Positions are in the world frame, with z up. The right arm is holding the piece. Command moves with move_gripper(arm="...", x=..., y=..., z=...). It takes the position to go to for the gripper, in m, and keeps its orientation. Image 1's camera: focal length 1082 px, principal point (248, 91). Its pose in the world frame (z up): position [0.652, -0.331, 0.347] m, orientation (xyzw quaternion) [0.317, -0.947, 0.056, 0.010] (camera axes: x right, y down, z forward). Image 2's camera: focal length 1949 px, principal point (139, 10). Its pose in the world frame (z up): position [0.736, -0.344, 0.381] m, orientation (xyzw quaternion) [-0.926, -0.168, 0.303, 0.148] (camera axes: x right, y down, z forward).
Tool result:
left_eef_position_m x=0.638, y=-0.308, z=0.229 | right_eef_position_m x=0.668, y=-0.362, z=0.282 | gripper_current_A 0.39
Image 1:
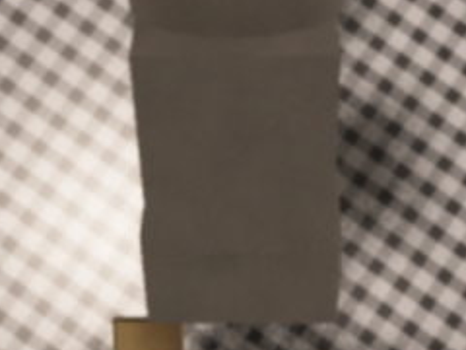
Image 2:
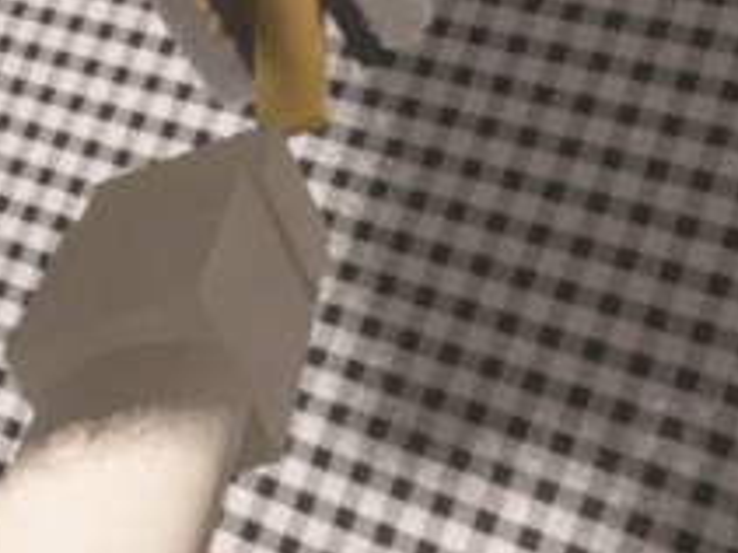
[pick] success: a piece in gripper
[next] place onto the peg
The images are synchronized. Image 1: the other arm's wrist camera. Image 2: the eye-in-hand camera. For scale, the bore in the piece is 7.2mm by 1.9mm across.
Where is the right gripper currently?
x=0.668, y=-0.362, z=0.282
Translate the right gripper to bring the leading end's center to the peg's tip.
move_gripper(arm="right", x=0.673, y=-0.354, z=0.283)
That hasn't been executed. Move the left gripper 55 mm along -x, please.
move_gripper(arm="left", x=0.583, y=-0.308, z=0.229)
